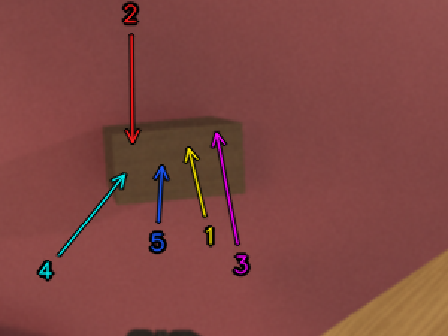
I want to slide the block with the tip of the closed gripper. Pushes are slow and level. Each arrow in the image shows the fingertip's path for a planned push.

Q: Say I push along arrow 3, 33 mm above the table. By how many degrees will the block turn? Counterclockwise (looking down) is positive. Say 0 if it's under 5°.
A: 47
